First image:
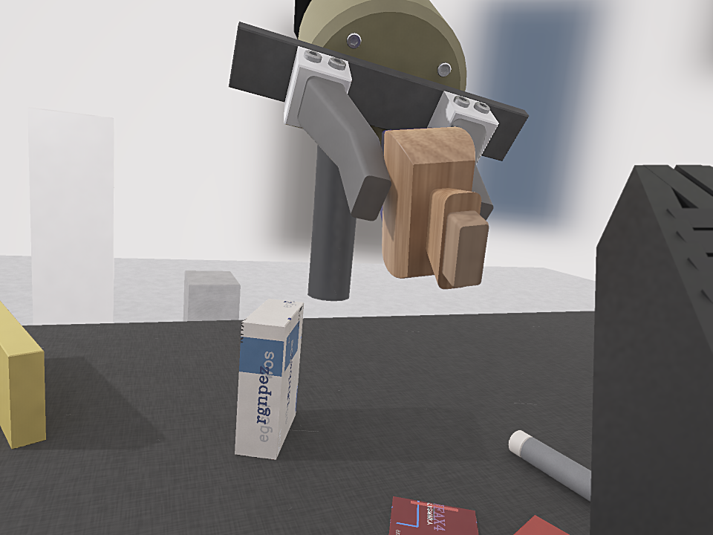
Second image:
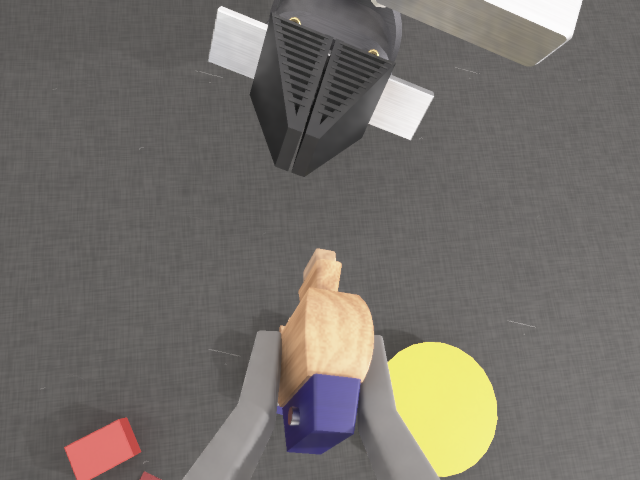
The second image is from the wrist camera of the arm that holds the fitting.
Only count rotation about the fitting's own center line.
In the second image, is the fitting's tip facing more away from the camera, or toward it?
Away
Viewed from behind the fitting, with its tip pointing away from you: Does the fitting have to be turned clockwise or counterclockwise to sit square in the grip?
Counterclockwise
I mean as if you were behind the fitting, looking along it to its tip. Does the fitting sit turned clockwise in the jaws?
Yes
